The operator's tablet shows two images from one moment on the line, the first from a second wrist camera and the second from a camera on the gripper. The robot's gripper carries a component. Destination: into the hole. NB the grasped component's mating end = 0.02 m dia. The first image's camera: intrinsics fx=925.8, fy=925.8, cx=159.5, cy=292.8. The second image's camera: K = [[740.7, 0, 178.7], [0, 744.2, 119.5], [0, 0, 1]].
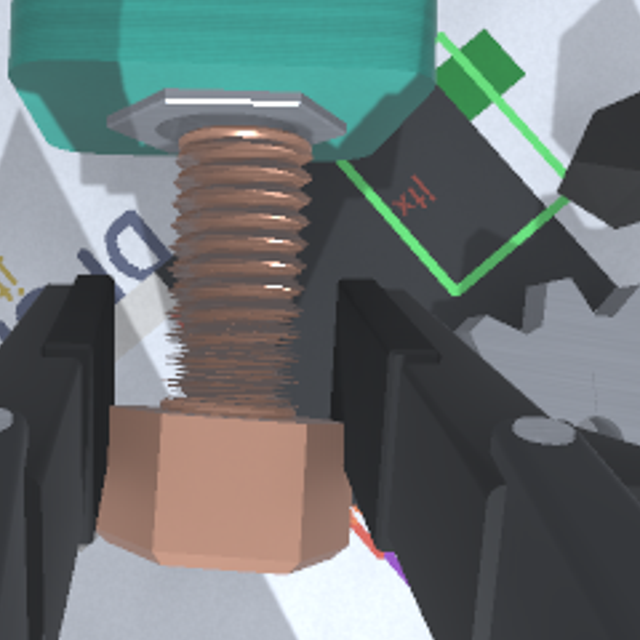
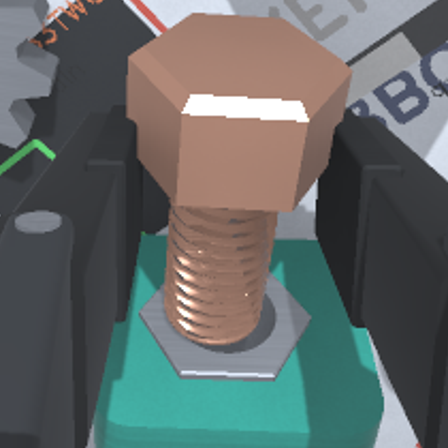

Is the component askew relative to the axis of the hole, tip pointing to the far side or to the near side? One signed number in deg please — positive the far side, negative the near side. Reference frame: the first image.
1
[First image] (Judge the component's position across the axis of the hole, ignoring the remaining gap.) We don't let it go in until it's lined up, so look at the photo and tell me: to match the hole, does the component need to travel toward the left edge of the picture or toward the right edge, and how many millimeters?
Toward the left edge, 2.7 mm
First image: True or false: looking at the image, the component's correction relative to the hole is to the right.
False
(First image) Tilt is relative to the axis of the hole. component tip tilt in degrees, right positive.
2
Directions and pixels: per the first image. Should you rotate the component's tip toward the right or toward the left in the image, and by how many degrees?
Toward the left, 2°
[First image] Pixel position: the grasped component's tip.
[244, 142]
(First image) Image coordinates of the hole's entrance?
[226, 132]
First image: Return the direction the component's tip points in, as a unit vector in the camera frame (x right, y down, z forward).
[0.07, -0.99, 0.09]
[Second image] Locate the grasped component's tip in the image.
[212, 308]
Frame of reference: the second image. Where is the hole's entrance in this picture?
[225, 312]
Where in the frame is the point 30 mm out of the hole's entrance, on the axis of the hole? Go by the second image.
[234, 194]
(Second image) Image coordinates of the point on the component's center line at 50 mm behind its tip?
[236, 95]
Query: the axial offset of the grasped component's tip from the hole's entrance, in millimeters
1.6 mm
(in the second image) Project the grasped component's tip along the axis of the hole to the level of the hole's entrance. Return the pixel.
[211, 313]
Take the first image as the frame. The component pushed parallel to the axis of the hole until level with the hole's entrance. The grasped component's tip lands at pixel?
[244, 131]
